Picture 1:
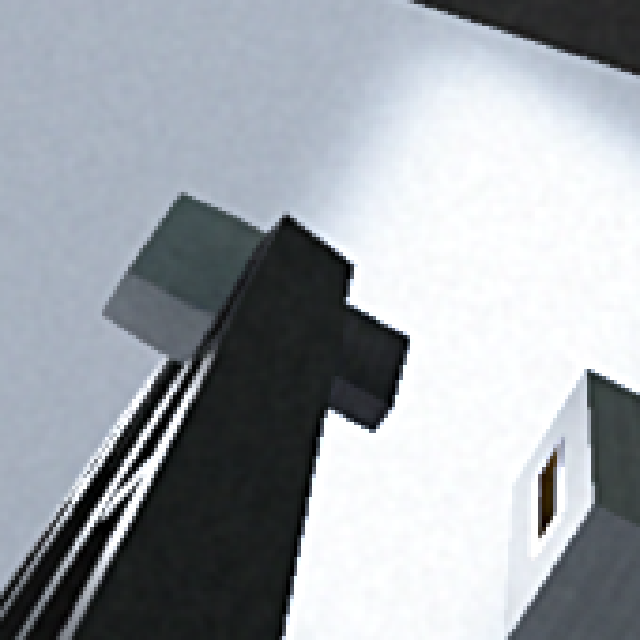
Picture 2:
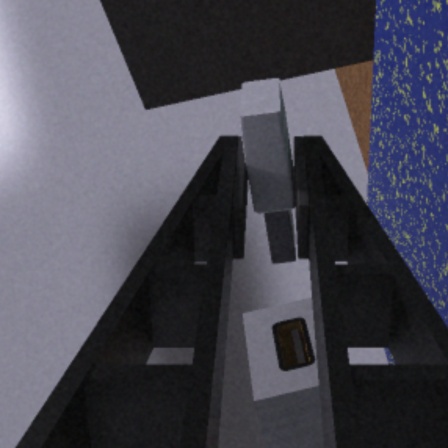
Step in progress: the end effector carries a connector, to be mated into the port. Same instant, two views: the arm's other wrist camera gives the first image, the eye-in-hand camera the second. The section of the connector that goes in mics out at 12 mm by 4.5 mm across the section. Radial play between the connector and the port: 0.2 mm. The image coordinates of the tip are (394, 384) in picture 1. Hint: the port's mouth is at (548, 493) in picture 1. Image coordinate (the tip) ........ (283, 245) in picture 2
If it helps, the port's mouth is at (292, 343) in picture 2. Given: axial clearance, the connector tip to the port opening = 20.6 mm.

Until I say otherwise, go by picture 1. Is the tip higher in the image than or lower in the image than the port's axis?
higher
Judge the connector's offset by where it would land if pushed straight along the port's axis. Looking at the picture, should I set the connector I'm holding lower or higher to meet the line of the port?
lower
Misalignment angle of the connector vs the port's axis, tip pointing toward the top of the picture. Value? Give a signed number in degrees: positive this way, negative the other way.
-2
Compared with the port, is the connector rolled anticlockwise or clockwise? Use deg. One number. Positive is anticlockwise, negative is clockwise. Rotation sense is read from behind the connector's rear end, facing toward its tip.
-7
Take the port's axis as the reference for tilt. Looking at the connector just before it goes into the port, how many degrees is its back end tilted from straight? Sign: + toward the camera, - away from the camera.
+2°
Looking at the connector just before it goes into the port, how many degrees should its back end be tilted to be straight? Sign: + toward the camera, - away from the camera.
-2°
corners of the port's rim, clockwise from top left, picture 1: (559, 442), (559, 512), (536, 548), (538, 475)
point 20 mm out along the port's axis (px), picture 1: (387, 414)
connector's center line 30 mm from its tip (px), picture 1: (147, 252)
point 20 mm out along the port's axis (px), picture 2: (273, 256)
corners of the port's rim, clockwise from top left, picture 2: (276, 326), (300, 320), (310, 361), (284, 367)
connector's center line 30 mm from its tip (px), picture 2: (260, 99)
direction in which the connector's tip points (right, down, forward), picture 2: [0.14, 0.92, 0.35]
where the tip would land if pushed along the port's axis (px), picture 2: (302, 333)
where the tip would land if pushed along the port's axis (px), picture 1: (558, 465)
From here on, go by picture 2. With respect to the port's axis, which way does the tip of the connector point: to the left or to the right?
left
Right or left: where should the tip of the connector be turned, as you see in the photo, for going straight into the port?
right
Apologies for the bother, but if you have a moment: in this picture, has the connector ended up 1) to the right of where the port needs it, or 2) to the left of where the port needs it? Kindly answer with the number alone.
1
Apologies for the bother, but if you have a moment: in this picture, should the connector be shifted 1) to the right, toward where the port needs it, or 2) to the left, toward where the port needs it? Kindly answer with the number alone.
2
